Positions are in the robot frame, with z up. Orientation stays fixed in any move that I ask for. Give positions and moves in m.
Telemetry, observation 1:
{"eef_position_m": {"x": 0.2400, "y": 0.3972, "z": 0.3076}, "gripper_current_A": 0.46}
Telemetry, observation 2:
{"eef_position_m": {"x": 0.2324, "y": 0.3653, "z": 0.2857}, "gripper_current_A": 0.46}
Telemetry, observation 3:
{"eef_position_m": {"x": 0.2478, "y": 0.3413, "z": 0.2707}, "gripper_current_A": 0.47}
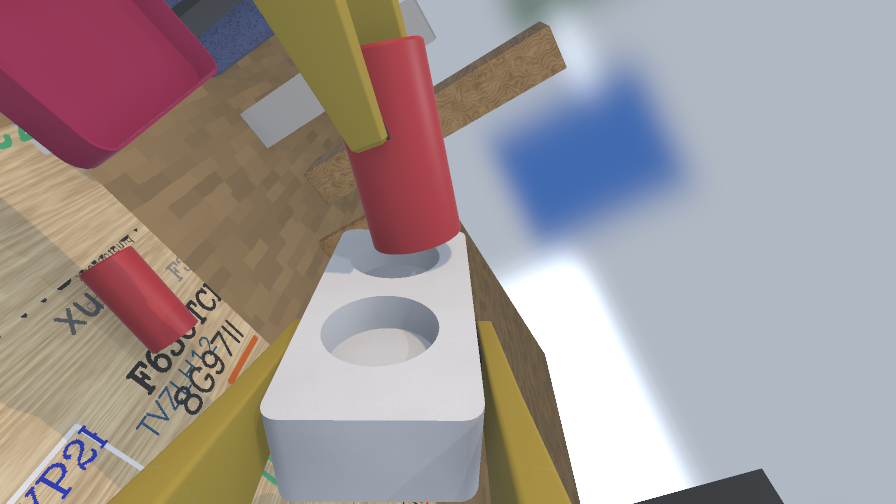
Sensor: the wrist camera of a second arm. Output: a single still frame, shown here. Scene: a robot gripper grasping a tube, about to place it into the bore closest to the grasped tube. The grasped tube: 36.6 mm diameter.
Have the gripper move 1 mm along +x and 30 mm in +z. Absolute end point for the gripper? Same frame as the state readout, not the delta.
{"x": 0.2488, "y": 0.3413, "z": 0.3007}
